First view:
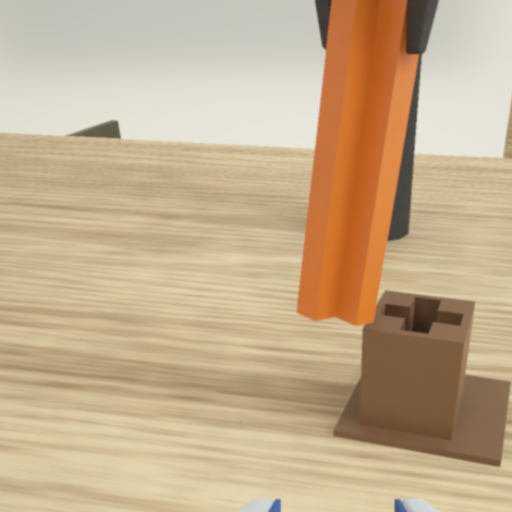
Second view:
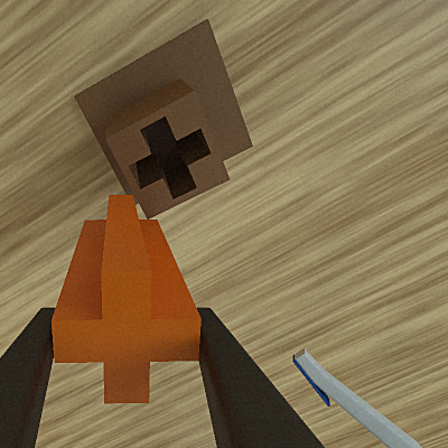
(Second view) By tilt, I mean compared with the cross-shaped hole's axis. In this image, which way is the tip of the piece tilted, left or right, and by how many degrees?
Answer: Left, 2 degrees
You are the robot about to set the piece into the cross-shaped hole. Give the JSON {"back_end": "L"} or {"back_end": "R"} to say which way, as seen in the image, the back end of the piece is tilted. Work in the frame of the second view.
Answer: {"back_end": "R"}
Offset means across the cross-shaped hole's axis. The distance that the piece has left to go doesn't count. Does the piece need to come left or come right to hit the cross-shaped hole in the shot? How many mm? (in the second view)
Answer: Right, 31.5 mm
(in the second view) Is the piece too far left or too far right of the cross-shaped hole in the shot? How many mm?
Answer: Left, 31.5 mm
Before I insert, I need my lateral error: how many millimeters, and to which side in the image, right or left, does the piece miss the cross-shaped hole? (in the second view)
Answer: 31.5 mm, left
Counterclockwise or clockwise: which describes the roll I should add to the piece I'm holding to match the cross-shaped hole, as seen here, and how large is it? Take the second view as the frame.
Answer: Counterclockwise, 27°.
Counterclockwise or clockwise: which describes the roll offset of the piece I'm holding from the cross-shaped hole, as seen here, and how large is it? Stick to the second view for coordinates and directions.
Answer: Clockwise, 27°.
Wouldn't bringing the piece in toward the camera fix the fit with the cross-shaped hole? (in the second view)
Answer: Yes
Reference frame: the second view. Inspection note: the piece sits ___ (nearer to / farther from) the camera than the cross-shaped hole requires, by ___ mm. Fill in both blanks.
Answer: Farther from, 31.7 mm
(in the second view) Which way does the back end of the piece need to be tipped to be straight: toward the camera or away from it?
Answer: The back end needs to be tipped away from the camera.
